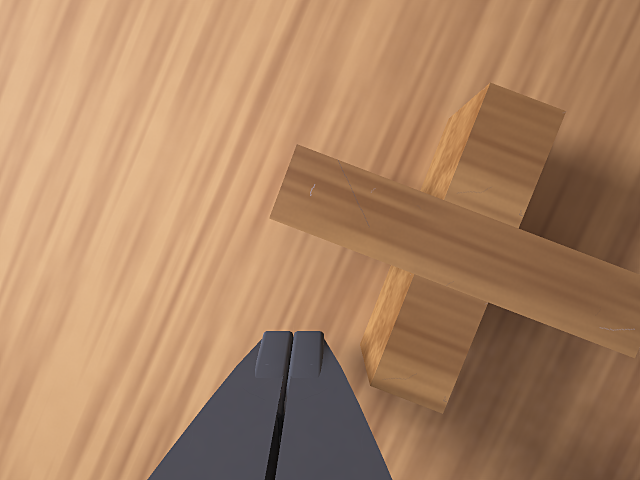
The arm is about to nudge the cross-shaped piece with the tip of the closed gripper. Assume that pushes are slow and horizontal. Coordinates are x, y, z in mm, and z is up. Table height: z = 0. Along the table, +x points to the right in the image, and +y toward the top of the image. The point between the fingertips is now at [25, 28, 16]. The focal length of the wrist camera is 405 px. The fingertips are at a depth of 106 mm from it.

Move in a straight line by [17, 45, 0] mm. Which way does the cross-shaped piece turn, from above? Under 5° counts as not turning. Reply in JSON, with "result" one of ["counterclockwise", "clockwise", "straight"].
{"result": "clockwise"}

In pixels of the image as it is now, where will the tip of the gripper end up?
[358, 170]
